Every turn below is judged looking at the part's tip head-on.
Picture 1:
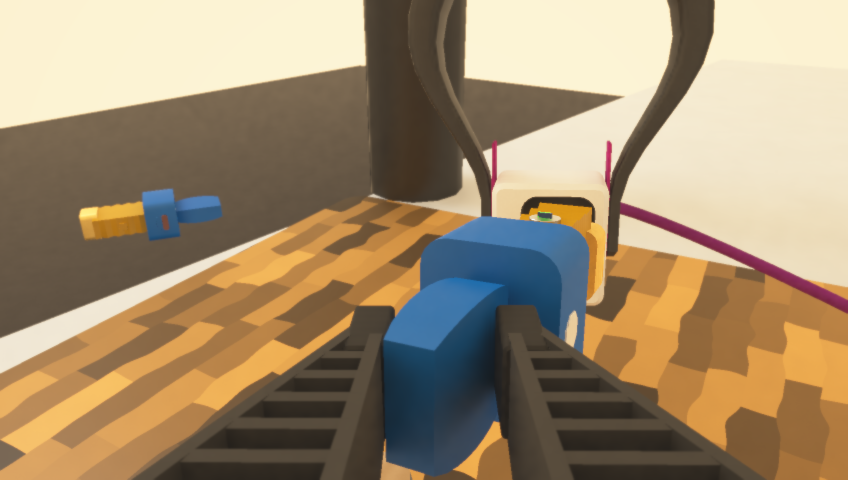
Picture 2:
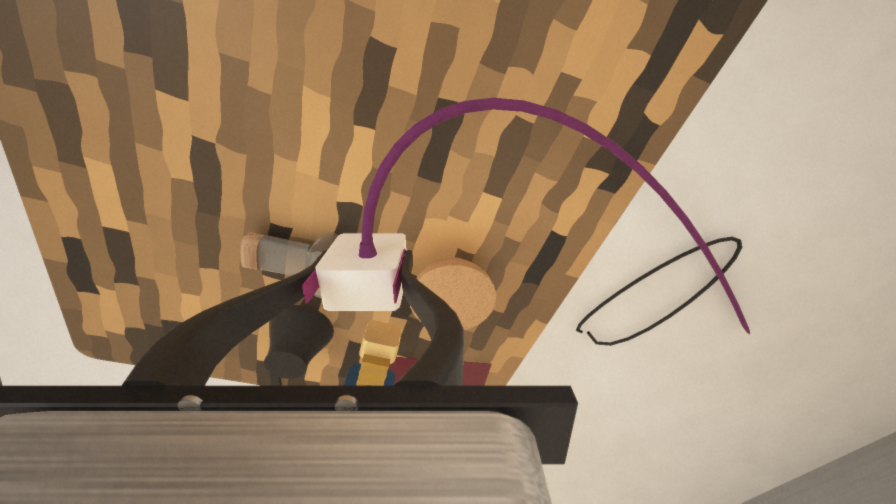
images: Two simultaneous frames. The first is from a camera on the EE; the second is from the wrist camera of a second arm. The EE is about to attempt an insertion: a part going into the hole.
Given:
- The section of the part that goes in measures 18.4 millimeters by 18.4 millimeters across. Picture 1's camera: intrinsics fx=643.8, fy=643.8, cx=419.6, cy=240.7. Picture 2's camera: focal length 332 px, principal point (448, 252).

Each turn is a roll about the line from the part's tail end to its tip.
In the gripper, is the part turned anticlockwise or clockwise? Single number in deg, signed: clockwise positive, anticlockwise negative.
-1
